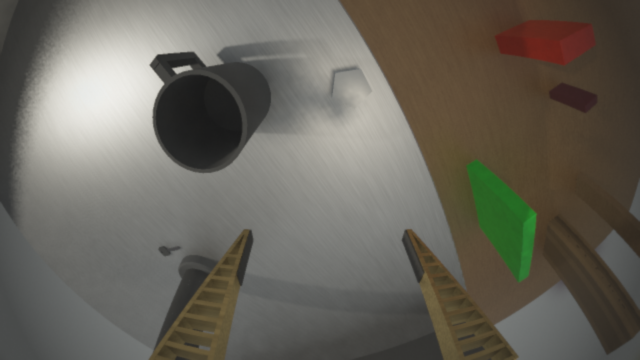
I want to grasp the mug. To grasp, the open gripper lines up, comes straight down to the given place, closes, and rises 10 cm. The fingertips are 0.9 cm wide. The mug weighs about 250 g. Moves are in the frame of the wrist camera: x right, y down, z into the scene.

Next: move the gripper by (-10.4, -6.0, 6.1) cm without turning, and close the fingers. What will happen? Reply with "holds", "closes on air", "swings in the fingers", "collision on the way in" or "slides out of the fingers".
slides out of the fingers
